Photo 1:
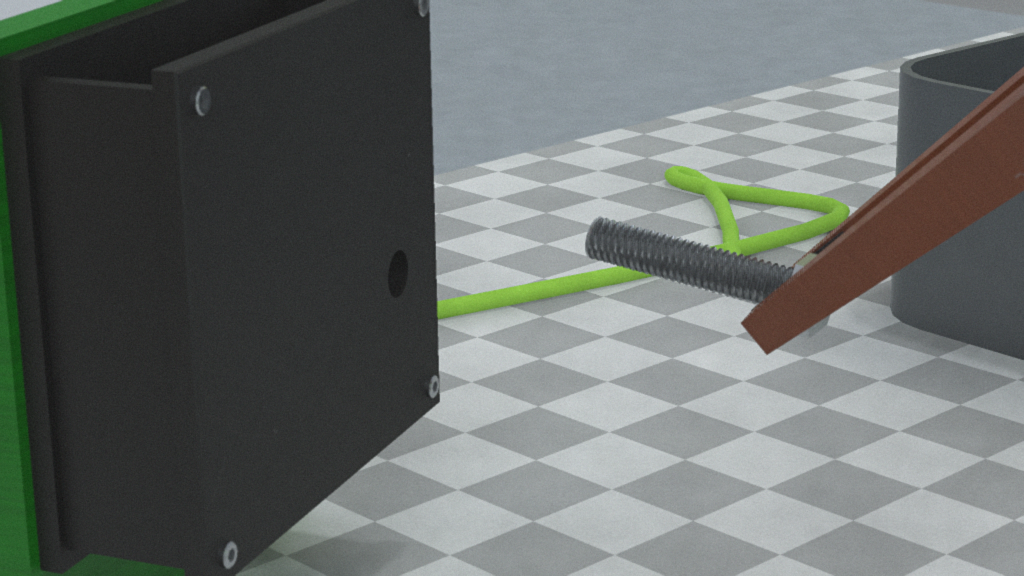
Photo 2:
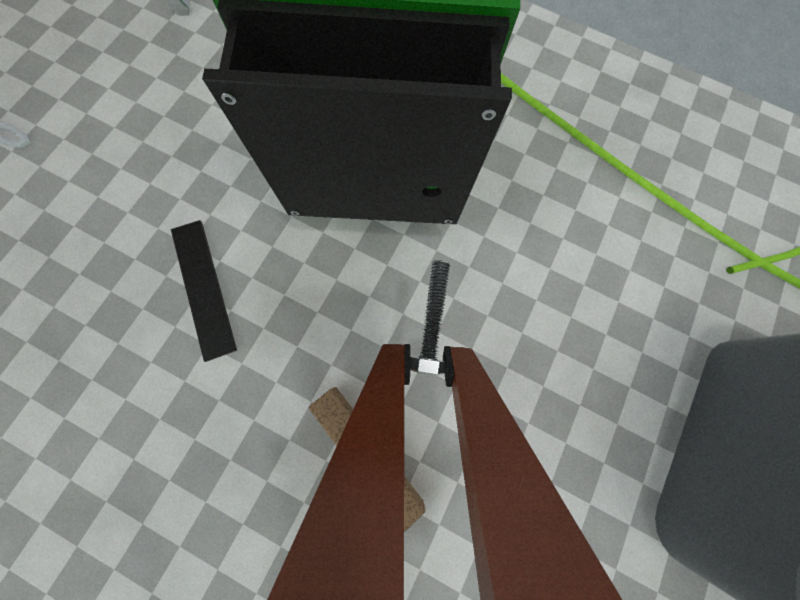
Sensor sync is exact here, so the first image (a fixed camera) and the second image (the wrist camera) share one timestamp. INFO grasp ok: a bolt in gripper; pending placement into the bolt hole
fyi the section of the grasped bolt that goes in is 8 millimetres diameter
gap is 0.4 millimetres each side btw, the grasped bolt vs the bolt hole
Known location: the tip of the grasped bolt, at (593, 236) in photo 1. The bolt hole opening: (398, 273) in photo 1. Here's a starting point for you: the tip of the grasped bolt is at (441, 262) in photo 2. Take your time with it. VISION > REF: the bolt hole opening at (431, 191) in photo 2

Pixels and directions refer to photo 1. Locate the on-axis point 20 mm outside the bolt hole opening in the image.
(498, 284)
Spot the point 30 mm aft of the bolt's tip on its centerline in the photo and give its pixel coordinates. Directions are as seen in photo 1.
(749, 279)
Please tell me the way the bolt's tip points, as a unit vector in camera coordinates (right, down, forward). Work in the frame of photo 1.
[-0.88, -0.25, 0.40]
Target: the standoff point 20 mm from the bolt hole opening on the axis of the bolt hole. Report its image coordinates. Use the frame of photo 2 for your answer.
(430, 232)
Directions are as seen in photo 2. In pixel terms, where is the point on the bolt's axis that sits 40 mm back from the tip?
(427, 362)
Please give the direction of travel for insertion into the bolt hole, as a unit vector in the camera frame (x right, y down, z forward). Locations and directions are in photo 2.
[0.04, -0.97, 0.22]
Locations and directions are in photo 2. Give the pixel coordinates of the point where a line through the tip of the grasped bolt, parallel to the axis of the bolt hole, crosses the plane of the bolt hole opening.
(442, 180)
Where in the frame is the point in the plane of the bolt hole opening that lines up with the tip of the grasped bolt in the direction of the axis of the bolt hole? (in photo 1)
(404, 218)
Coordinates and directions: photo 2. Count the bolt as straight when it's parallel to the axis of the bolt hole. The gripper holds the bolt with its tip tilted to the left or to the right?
The tip is tilted to the right.
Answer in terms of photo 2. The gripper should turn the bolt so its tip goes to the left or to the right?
So the tip goes to the left.
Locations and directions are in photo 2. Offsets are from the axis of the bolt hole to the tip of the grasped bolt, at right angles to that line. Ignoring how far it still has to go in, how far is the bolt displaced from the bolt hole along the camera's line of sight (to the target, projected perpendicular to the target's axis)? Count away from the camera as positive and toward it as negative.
-9.1 mm
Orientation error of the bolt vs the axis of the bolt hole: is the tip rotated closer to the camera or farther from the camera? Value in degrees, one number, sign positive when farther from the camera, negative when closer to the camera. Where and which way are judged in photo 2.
-7
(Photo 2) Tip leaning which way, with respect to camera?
Toward the camera.
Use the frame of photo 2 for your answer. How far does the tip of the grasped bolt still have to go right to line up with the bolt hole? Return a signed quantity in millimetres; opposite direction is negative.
-4.8
